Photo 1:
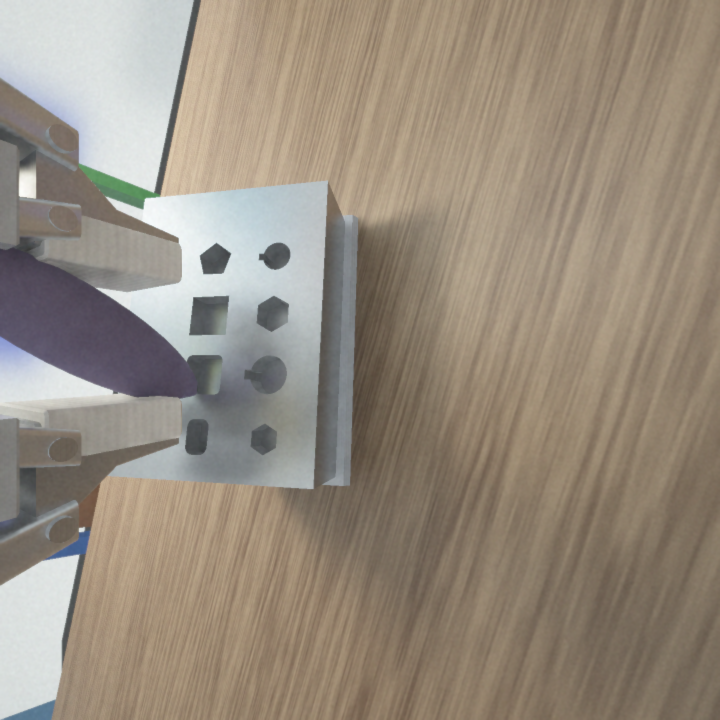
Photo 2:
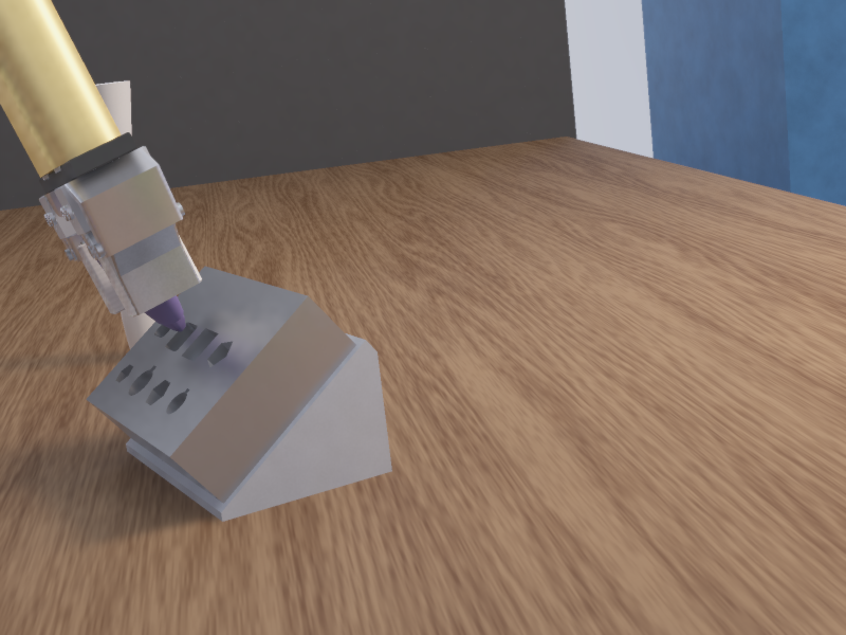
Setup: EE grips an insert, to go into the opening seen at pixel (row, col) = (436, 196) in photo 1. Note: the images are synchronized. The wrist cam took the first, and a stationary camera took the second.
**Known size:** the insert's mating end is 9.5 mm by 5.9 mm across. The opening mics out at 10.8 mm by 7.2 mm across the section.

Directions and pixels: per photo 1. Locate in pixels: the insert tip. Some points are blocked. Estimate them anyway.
(192, 388)
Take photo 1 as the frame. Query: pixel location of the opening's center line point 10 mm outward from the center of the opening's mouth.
(174, 437)
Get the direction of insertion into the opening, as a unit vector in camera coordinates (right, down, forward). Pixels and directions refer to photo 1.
[0.19, 0.17, 0.97]
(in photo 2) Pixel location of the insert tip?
(179, 327)
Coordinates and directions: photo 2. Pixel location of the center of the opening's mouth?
(164, 329)
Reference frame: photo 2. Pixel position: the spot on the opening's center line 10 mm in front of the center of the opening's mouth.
(145, 311)
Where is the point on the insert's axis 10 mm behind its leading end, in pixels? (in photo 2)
(164, 309)
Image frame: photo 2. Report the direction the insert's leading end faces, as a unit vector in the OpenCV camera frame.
[0.41, 0.65, 0.64]
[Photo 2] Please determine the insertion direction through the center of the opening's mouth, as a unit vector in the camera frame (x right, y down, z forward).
[0.61, 0.65, 0.45]
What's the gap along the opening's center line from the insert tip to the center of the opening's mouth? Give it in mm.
1 mm
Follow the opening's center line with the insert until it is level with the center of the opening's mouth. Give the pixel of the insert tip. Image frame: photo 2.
(181, 329)
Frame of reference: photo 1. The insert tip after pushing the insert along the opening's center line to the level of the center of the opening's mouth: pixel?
(194, 389)
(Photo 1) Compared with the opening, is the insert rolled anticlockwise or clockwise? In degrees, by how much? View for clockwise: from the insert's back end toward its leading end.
anticlockwise, 14.4°
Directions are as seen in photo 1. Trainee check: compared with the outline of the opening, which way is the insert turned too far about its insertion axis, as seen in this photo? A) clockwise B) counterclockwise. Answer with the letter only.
B
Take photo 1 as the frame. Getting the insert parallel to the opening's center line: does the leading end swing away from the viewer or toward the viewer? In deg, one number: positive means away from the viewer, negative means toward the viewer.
5.4
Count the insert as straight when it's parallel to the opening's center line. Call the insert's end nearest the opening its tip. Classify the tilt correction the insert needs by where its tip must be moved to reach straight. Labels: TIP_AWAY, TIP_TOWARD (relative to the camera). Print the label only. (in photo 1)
TIP_AWAY
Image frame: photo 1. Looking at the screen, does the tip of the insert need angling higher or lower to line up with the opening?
Higher
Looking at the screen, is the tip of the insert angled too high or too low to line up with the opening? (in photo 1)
Too low
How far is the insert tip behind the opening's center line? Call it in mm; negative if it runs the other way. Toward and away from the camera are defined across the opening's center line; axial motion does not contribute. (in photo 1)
3
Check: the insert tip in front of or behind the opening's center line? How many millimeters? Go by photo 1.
behind, 3 mm
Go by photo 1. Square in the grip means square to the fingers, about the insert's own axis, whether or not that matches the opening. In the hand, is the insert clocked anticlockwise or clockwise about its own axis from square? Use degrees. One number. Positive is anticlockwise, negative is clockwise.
16.4
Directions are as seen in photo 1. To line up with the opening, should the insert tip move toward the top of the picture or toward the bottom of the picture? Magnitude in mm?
down, 14 mm
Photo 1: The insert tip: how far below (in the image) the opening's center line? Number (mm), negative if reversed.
-14
